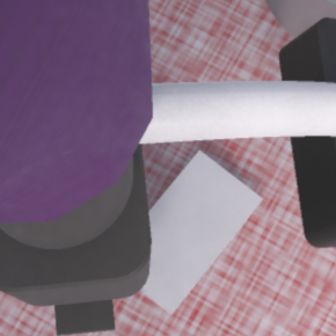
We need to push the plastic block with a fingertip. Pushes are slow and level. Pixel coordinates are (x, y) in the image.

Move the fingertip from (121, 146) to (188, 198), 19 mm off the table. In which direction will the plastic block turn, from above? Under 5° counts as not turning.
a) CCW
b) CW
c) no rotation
b
